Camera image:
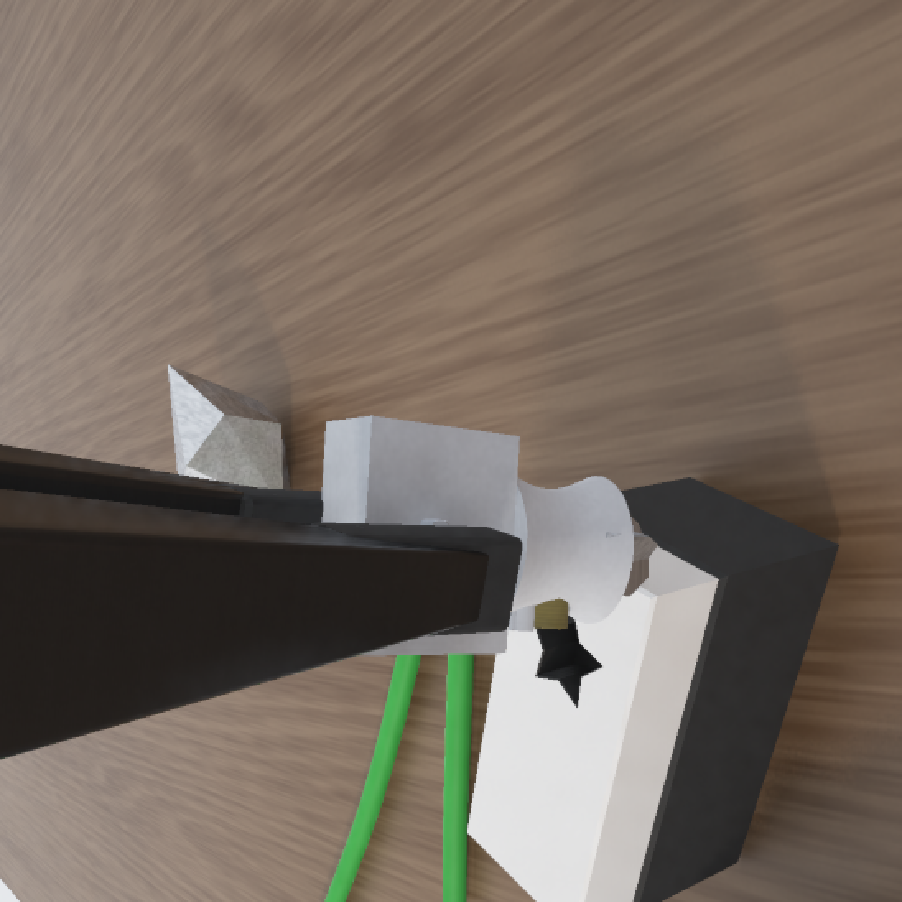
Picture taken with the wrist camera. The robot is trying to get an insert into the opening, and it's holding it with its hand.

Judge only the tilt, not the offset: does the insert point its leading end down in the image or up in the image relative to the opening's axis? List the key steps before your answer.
Leading end at [637, 552]
10 mm back along its center line: [570, 548]
If it were straight, that would be at [570, 569]
The difference has a component of 19.4 px up in the image
At about 9.54 px/mm, that's 19.4 / 9.54 = 2.0 mm
Its tail end leans asin(2.0 / 10) = 12° that way, so its leading end points down in the image
Final answer: Down

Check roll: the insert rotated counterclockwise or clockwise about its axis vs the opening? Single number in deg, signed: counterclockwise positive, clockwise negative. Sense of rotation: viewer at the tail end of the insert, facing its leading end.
+22

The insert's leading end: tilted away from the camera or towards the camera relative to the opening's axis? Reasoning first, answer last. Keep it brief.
Leading end at [637, 552]
10 mm back along its center line: [570, 548]
If it were straight, that would be at [570, 569]
The difference has a component of 3.9 px towards the camera
At about 6.53 px/mm, that's 3.9 / 6.53 = 0.6 mm
Its tail end leans asin(0.6 / 10) = 3° that way, so its leading end points away from the camera
Final answer: Away

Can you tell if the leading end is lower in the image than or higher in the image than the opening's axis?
Higher

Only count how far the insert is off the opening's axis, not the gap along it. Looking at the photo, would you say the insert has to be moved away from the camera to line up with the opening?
Yes

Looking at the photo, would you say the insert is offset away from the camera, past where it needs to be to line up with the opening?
No

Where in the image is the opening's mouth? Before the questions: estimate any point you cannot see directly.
[563, 655]

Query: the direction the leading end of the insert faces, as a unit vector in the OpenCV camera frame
[0.84, 0.04, 0.54]

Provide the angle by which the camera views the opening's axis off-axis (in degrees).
50°

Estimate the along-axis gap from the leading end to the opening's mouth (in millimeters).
5.2 mm

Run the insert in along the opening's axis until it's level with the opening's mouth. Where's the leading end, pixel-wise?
[669, 545]

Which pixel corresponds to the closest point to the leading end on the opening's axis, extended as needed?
[533, 664]

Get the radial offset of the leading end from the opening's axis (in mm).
24.7 mm
